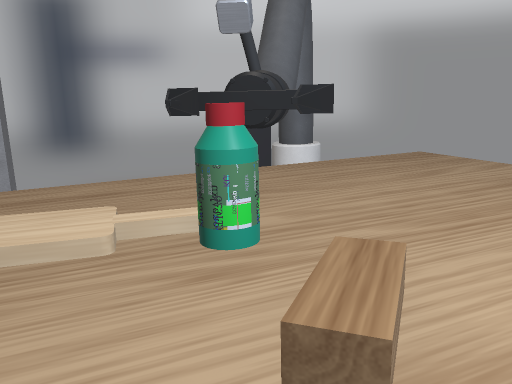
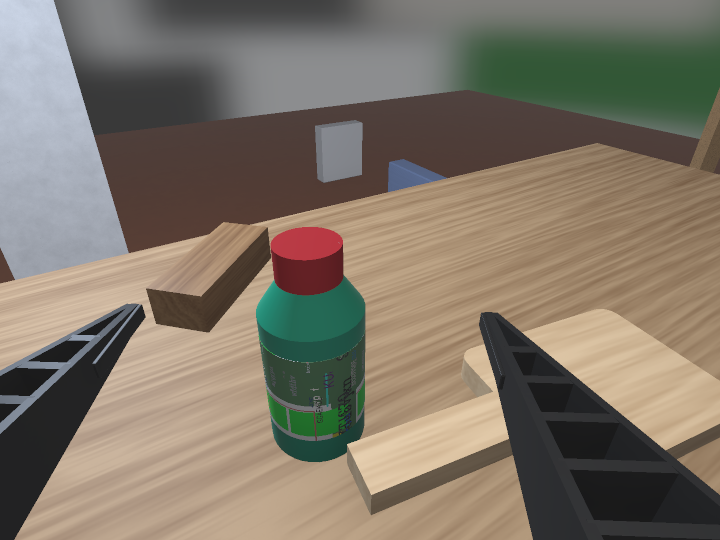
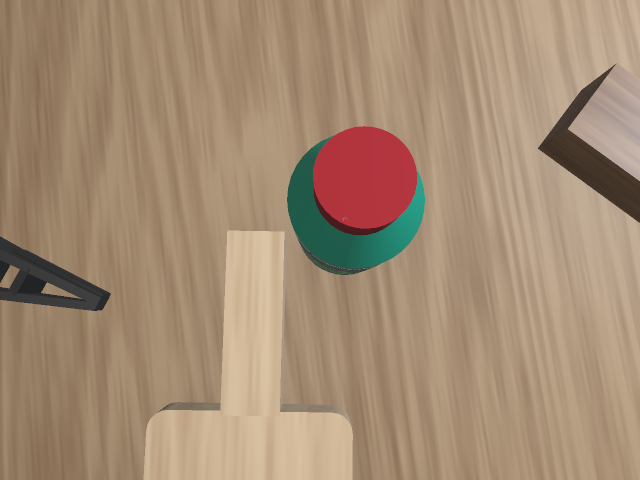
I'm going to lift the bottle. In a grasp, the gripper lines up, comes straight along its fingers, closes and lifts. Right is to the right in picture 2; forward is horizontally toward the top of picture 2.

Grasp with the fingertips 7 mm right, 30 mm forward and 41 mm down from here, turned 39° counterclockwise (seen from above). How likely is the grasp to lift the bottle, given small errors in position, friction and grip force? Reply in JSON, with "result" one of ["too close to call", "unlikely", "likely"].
{"result": "unlikely"}
